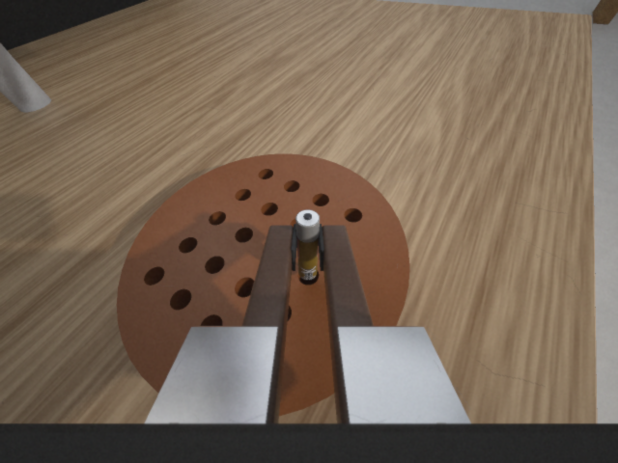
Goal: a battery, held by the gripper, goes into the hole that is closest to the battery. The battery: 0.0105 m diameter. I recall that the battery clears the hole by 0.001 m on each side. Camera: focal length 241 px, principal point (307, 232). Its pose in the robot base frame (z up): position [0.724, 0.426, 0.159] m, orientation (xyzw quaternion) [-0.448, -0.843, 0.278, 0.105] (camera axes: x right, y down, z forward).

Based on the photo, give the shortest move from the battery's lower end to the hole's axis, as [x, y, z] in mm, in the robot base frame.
[-1.0, -0.8, 0.0]
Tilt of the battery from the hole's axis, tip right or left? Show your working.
Tip at (307, 272)
30 mm back along its center line: (307, 238)
If it were straight, that would be at (303, 244)
The difference has a component of 5.7 px right
At about 2.12 px/mm, that's 5.7 / 2.12 = 2.7 mm
Its top leans asin(2.7 / 30) = 5° that way, so its tip points left
=> left
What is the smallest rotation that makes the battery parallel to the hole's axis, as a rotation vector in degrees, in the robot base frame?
[-1, 8, 0]
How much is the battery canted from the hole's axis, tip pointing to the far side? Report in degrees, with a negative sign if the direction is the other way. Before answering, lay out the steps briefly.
Tip at (307, 272)
30 mm back along its center line: (307, 238)
If it were straight, that would be at (303, 244)
The difference has a component of 5.8 px to the far side
At about 1.79 px/mm, that's 5.8 / 1.79 = 3.2 mm
Its top leans asin(3.2 / 30) = 6° that way, so its tip points to the near side
=> -6
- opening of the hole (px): (308, 275)
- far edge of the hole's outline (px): (306, 265)
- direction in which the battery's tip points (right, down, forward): [0.00, 0.66, 0.75]
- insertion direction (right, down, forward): [0.07, 0.56, 0.82]
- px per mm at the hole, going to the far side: 1.5
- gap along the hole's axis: 7.2 mm
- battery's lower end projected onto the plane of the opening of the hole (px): (308, 277)
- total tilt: 8°
